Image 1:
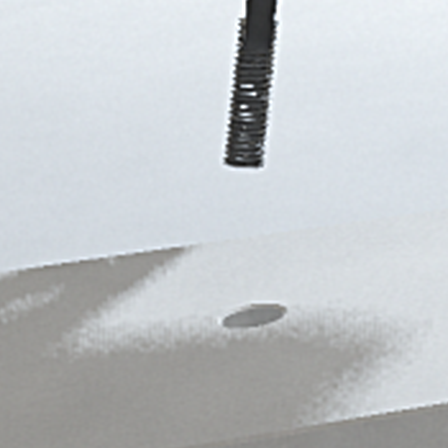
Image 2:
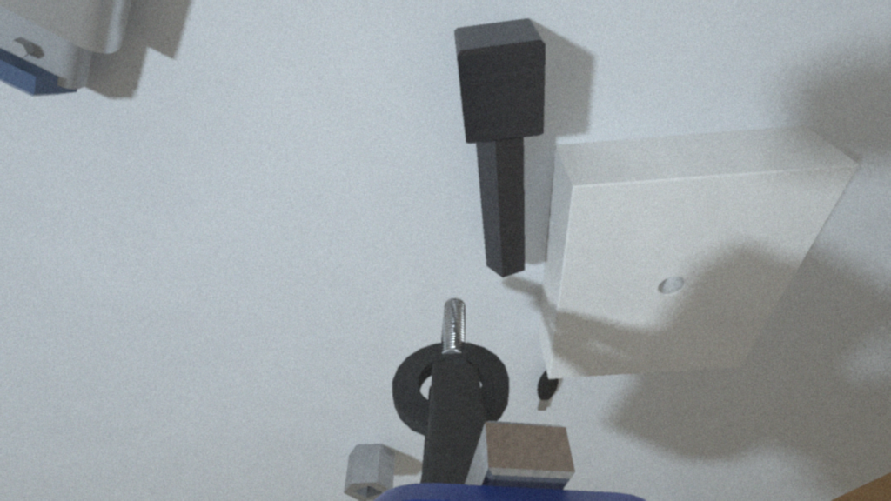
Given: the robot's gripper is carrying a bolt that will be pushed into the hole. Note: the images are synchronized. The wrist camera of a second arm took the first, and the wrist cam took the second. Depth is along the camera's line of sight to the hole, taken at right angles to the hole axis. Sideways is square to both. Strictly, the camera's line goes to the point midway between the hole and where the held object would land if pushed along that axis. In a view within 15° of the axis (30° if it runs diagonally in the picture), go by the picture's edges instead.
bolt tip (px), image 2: [454, 306]
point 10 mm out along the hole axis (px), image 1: [245, 248]
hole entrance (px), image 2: [671, 286]
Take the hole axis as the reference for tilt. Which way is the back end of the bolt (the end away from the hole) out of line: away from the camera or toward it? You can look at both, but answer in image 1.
Away from the camera
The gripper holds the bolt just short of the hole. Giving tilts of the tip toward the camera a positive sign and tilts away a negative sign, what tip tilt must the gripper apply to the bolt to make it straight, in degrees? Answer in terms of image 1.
-3°
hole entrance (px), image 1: [252, 315]
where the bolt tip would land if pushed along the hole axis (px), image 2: [454, 300]
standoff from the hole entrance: 3 mm
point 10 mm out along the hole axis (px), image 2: [683, 306]
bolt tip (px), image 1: [243, 165]
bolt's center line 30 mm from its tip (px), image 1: [260, 8]
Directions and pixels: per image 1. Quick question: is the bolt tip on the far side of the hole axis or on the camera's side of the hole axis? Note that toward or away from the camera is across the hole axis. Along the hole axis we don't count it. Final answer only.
far side
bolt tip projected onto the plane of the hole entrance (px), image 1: [245, 178]
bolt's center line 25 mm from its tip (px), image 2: [452, 353]
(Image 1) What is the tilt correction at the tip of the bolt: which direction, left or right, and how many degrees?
Right, 12°
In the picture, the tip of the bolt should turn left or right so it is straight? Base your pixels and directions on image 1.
right
